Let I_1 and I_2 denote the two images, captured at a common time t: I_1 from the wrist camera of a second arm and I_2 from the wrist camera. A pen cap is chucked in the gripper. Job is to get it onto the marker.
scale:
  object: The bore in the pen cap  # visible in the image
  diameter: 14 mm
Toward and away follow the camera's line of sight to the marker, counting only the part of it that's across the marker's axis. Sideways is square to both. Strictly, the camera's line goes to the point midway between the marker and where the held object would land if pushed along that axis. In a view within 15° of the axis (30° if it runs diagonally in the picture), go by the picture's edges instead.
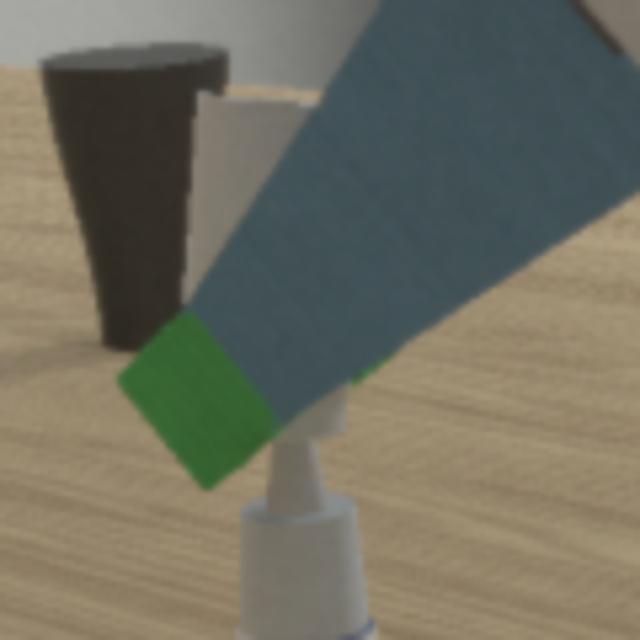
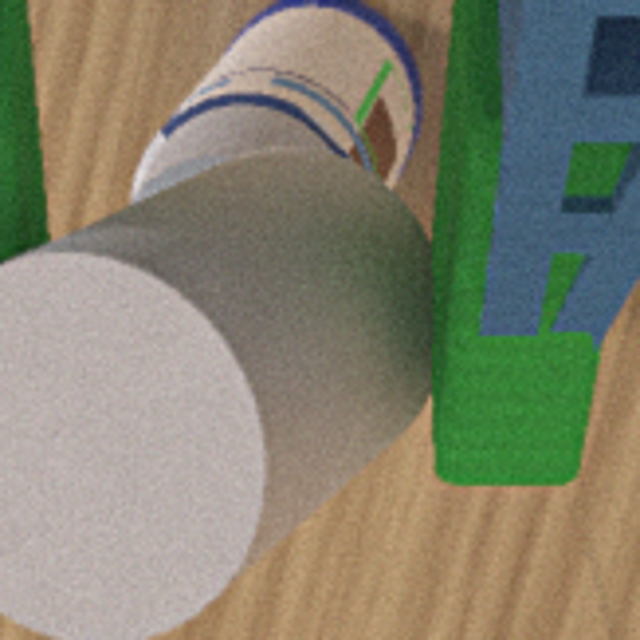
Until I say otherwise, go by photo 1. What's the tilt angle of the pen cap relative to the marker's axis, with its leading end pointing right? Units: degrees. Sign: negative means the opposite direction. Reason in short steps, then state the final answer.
Leading end at (260, 427)
30 mm back along its center line: (281, 115)
If it were straight, that would be at (241, 118)
The difference has a component of 40.6 px right
At about 10.49 px/mm, that's 40.6 / 10.49 = 3.9 mm
Its back end leans asin(3.9 / 30) = 7° that way, so its leading end points left
Final answer: -7

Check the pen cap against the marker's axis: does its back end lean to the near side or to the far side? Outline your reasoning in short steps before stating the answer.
If it were straight, the pen cap would be seen about 76° from end-on
It's seen about 83° from end-on
Its back end leans 83 - 76 = 7° to the far side, so its leading end points to the near side
Final answer: far side

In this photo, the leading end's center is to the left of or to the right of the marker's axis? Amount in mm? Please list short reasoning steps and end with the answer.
Leading end at (260, 427), marker at (292, 429)
Gap along the axis ≈ 1.6 mm
Pushed straight on, it lands at (261, 443)
Its miss has a component of 32.2 px left
Scale that way ≈ 10.35 px/mm
Offset = 32.2 / 10.35 = 3.1 mm
Final answer: 3.1 mm left

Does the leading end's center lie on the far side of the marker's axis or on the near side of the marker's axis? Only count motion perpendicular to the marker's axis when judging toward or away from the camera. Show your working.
Photo 1: leading end at (260, 427), marker at (292, 429)
Photo 2: leading end at (295, 313), marker at (196, 299)
Let g be the gap along the axis, d the offset away from photo 1's camera, and s the offset to the right in photo 1
s ≈ -3.1 mm
In photo 1 it looks 0.4 mm out along the axis: 0.97 g + 0.25 d = 0.4
In photo 2 it looks -2.3 mm out along the axis: 0.27 g + 0.88 d - 0.39 s = -2.3
Solving: g = 1.6 mm, d = -4.5 mm
Final answer: near side
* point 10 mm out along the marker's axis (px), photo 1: (286, 329)
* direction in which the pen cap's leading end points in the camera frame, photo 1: [-0.07, 1.00, -0.02]
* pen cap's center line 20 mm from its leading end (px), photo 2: (169, 396)
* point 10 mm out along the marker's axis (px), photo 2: (166, 347)
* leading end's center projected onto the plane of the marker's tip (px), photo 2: (299, 306)
